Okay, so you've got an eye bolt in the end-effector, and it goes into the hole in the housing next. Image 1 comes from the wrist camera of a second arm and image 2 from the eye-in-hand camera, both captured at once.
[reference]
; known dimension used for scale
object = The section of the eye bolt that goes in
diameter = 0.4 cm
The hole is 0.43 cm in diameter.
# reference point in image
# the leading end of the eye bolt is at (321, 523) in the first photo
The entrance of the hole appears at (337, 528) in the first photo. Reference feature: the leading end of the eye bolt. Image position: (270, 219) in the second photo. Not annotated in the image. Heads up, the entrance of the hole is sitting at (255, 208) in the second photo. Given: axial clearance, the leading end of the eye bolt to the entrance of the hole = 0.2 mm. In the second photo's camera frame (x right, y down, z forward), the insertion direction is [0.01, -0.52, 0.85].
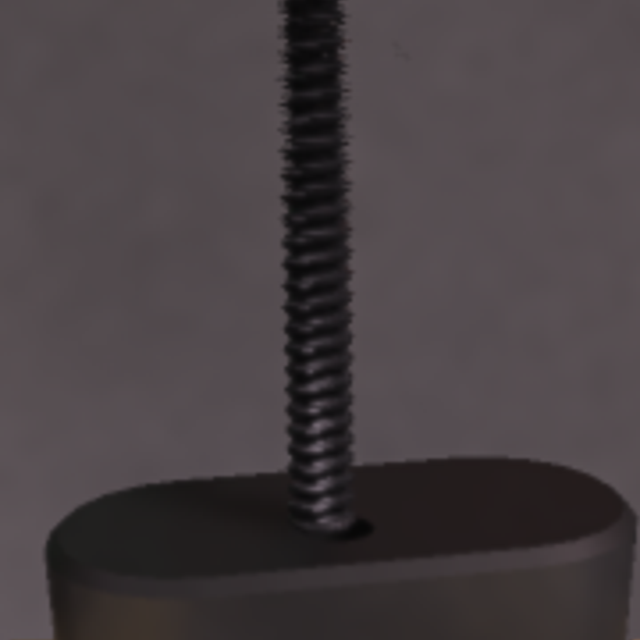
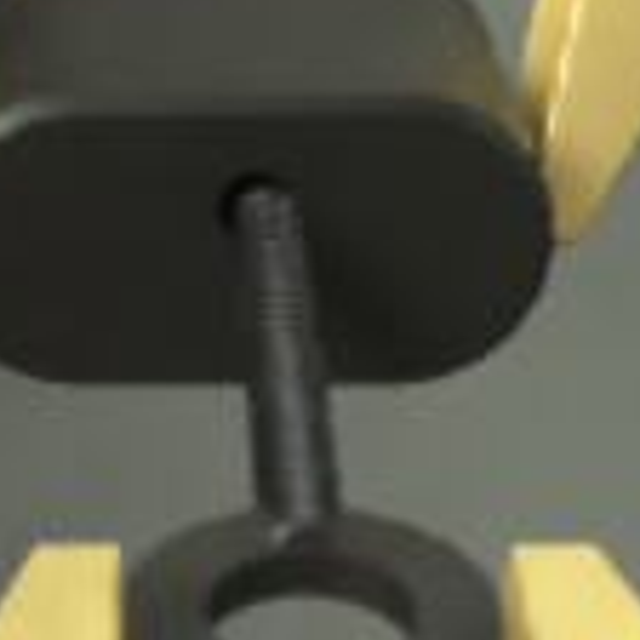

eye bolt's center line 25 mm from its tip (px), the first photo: (313, 57)
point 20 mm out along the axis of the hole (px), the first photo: (334, 166)
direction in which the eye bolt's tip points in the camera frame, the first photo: [0.04, 0.90, 0.43]
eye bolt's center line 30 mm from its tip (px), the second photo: (298, 508)
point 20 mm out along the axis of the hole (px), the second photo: (270, 377)
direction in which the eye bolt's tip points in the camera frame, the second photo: [0.01, -0.53, 0.85]
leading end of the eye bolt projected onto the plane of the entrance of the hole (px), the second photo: (270, 217)
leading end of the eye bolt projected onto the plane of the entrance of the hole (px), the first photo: (321, 526)
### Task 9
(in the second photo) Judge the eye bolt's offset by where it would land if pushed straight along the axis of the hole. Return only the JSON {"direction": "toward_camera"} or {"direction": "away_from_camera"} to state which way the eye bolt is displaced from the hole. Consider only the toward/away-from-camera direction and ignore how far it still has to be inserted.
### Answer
{"direction": "away_from_camera"}
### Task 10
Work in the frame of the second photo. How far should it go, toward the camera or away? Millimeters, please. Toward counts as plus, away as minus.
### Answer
+0.7 mm
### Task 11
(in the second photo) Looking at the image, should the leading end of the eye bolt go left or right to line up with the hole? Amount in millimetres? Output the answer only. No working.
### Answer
left, 0.8 mm
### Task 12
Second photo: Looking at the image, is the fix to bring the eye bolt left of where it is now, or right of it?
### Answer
The fix is to bring it left.
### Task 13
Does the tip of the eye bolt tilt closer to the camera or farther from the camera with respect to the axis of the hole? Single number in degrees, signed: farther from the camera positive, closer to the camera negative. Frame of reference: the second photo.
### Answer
-1
